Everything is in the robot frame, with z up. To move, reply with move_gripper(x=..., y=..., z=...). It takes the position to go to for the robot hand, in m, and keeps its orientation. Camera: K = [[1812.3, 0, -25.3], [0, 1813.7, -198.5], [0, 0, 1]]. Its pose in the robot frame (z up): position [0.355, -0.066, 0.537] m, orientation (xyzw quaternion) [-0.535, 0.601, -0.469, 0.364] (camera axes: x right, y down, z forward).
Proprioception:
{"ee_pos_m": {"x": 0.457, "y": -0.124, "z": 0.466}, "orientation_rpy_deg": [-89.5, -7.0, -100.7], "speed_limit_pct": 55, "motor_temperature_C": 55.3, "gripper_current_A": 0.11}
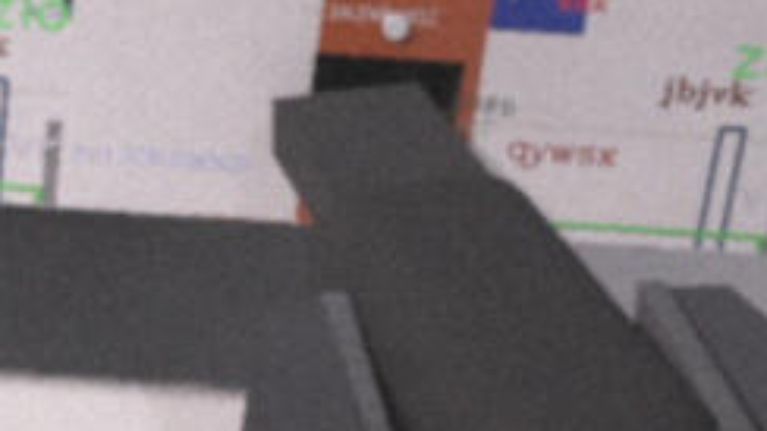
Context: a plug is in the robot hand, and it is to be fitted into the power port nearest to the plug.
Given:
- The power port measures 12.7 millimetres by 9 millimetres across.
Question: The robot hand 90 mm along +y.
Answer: move_gripper(x=0.457, y=-0.034, z=0.466)
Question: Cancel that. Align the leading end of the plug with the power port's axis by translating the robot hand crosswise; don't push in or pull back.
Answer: move_gripper(x=0.456, y=-0.127, z=0.469)
